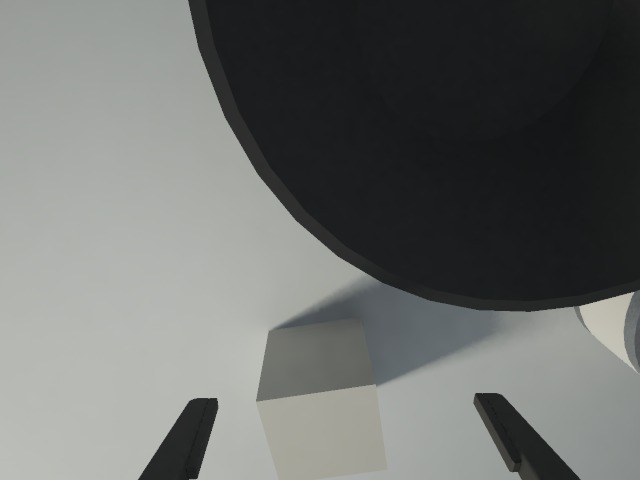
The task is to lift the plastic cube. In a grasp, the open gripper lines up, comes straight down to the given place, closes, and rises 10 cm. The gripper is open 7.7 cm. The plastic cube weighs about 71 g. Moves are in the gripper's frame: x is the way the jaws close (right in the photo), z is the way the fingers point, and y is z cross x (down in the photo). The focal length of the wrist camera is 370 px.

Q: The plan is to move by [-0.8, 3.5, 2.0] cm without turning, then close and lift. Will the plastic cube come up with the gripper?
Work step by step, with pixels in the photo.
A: Open fingertips: [218, 433] and [417, 429]
Their height above the table: 3.8 cm
Way in: clear.
The fingers overlap it by 0.5 cm from their tips.
Width at the pads: 4.3 cm
Once gripped, the pads press on it about 10° from head-on.
Weight: about 71 g
Center of mass: [323, 394], 0.2 cm horizontally from the middle of where it's gripped
The pads can hold that.
Answer: Yes
